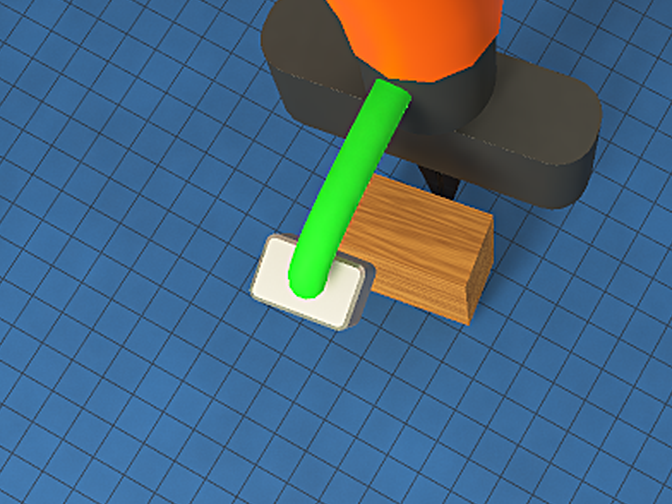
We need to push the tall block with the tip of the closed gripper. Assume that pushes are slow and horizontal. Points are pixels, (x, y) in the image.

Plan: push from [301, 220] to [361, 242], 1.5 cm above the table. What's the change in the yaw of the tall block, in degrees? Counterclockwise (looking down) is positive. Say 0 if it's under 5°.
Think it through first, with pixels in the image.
In the image, it goes mostly right.
The center of mass is at [413, 249]. Projected to the push's height, it's at [416, 262].
The push's line passes through the center of mass.
Pushing right, through the center of mass, slides it with almost no turn.
Answer: 0
